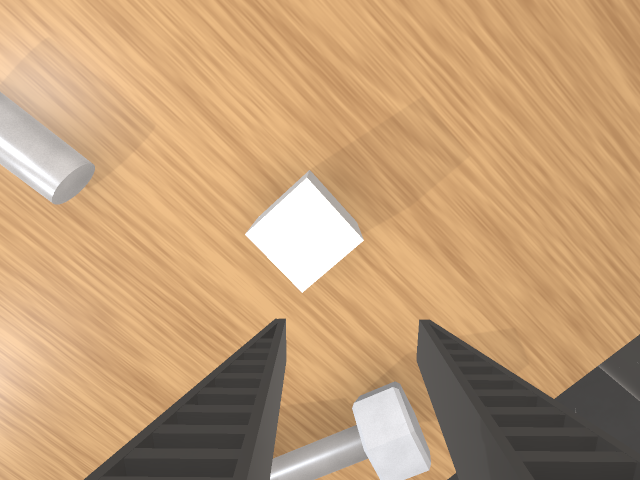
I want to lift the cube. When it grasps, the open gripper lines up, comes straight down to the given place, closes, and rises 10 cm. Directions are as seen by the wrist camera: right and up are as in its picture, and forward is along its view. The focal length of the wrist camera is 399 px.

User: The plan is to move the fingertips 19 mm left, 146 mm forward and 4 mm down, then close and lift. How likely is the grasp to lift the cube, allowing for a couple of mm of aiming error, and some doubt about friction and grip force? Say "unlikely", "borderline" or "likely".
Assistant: unlikely

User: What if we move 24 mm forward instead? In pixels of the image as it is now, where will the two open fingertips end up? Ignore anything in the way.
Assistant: [291, 324] and [403, 325]

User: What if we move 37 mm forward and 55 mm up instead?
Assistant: [293, 188] and [396, 188]

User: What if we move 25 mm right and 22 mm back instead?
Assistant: [368, 358] and [526, 359]

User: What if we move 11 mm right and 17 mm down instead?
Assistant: [320, 388] and [451, 389]
